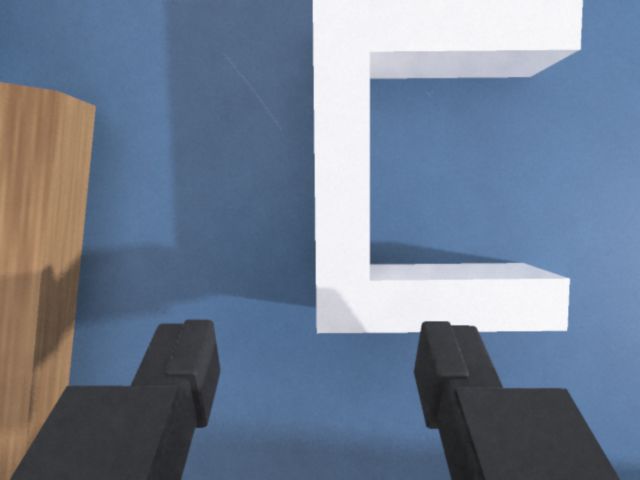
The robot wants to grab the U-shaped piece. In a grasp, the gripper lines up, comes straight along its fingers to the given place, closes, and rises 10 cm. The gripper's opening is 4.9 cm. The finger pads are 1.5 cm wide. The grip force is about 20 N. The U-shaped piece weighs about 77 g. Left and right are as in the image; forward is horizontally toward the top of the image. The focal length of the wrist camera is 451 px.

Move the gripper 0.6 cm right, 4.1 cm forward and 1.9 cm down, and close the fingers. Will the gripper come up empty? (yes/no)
no

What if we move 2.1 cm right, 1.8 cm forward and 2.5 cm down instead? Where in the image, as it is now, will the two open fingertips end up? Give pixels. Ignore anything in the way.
(304, 258) and (469, 259)

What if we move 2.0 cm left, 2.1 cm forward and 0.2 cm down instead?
(136, 260) and (336, 262)

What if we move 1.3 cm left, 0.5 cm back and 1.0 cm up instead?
(147, 384) and (366, 385)
